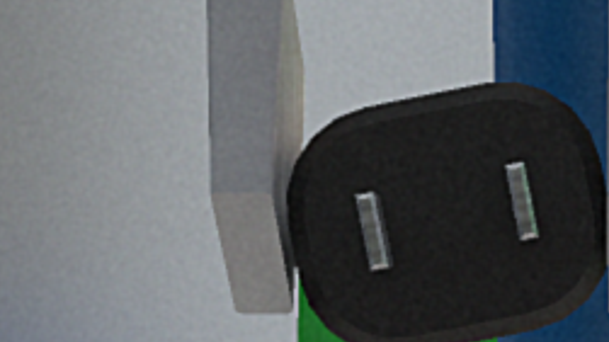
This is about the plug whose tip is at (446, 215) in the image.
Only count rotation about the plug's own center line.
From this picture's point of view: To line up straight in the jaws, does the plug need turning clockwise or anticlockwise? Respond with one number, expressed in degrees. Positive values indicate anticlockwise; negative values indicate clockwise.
-12

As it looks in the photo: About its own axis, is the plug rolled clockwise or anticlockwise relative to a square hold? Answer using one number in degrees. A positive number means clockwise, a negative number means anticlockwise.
-12

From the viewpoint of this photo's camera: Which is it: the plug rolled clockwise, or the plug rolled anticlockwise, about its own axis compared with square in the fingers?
Anticlockwise

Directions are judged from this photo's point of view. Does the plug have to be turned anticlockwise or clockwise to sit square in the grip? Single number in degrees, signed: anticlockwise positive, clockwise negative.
-12
